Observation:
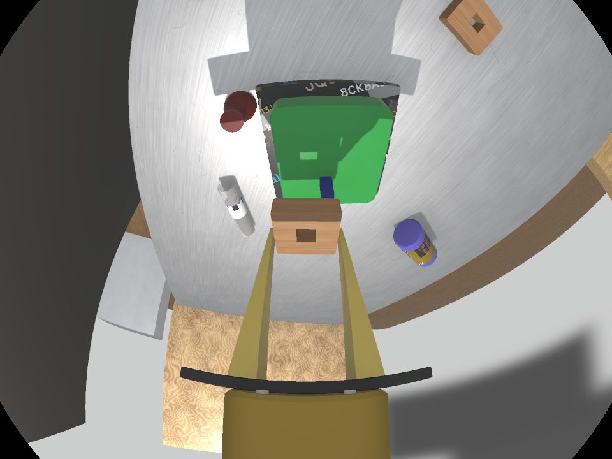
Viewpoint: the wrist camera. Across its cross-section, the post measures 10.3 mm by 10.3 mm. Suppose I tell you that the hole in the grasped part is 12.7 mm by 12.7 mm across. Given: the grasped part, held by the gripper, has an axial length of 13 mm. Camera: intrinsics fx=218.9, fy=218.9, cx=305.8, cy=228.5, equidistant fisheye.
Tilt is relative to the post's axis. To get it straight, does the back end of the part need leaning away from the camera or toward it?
Away from the camera
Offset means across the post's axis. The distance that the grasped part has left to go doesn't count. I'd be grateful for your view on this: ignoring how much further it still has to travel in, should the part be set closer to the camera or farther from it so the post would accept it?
farther
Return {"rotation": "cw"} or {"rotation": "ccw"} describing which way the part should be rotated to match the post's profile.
{"rotation": "ccw"}
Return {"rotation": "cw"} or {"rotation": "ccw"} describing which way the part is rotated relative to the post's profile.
{"rotation": "cw"}
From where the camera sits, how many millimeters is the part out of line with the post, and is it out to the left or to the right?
17.4 mm, to the left
